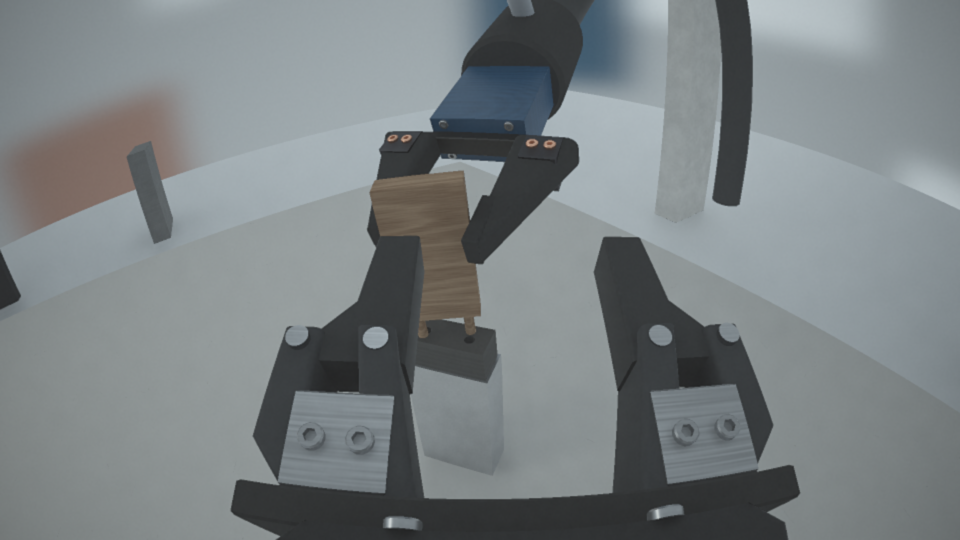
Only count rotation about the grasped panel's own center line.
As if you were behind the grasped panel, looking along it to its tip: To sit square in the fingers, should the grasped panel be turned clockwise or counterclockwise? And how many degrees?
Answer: Clockwise, 21°
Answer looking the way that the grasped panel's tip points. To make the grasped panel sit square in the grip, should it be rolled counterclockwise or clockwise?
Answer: Clockwise
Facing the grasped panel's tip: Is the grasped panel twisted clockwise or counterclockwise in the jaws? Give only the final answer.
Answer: Clockwise
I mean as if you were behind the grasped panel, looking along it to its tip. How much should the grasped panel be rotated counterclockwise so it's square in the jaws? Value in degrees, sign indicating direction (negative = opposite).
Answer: -21
